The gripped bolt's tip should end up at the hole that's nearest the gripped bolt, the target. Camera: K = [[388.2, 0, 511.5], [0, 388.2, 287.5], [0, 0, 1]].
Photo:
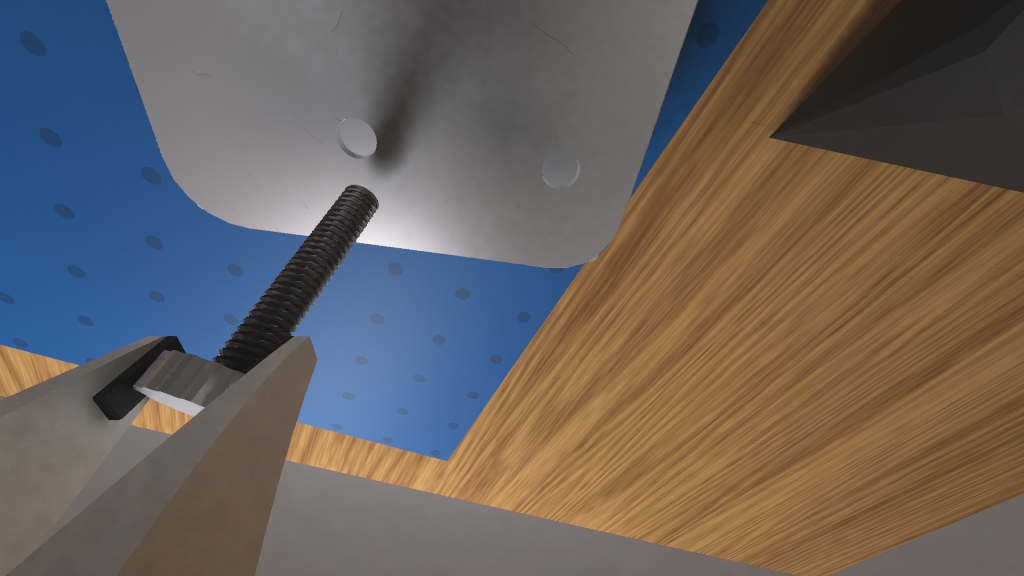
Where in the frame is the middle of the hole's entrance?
x=356, y=138

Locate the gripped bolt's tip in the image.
x=362, y=197

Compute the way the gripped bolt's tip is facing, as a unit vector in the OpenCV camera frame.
[0.25, -0.78, 0.57]

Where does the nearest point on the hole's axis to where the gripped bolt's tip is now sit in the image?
x=345, y=147

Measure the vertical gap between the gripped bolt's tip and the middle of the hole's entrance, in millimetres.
8.5

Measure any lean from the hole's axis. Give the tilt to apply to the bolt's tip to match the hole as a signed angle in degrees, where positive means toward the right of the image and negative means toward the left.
-15°

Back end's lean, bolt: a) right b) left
b

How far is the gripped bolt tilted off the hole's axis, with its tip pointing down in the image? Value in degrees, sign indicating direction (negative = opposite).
-18

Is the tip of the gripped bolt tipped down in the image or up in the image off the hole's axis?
Up

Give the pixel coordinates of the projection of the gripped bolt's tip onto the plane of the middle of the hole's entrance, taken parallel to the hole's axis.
x=371, y=186

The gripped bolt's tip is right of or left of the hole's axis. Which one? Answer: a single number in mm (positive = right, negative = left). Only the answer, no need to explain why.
1.4

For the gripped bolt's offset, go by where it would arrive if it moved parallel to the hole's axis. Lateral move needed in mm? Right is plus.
-1.4 mm

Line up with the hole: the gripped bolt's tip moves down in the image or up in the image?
Up

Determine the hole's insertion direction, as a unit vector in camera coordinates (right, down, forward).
[0.00, -0.58, 0.82]

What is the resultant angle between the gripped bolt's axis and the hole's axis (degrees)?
24
